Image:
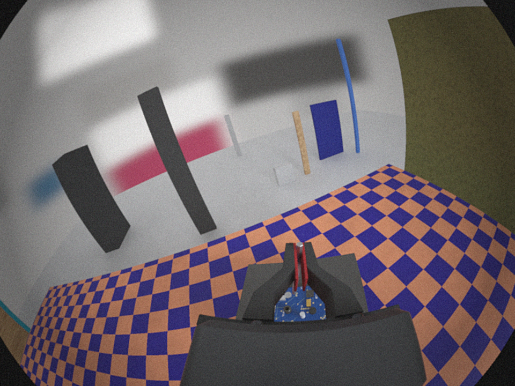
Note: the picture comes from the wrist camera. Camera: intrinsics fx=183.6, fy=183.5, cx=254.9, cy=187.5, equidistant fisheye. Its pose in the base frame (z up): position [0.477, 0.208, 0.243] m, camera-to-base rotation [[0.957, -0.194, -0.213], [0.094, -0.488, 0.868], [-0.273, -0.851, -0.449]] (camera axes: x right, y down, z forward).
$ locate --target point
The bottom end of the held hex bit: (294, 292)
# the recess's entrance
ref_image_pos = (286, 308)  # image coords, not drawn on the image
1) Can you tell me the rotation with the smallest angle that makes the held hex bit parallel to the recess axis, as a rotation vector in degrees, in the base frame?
[-1, -10, 0]
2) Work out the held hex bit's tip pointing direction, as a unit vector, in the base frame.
[-0.18, 0.01, -0.98]
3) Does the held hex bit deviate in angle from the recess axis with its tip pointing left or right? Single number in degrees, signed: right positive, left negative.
-10
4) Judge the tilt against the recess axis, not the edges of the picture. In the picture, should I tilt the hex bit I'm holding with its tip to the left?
No
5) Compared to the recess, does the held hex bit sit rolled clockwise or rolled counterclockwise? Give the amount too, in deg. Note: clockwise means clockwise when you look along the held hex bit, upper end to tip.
Unclear from this view: somewhere between 25° clockwise and 39° counterclockwise. A closer look or another angle would help.
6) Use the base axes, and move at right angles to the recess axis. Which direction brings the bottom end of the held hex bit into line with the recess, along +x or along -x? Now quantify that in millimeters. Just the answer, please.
-x, 9.3 mm
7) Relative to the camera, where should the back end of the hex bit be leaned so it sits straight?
Away from the camera
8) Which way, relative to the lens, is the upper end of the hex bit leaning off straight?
Toward the lens
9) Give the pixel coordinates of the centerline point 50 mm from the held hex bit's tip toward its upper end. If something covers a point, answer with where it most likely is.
(299, 250)
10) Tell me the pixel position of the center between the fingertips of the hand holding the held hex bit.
(297, 250)
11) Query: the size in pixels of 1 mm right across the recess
1.2
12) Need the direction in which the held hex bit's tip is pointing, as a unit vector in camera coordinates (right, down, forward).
[0.10, 0.87, 0.49]
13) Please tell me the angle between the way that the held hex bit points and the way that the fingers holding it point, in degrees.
90°
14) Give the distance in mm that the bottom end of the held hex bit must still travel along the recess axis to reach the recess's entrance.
26.5 mm
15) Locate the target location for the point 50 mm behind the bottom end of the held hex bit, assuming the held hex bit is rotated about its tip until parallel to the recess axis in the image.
(282, 251)
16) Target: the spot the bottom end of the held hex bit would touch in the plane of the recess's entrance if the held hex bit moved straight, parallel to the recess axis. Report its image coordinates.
(297, 306)
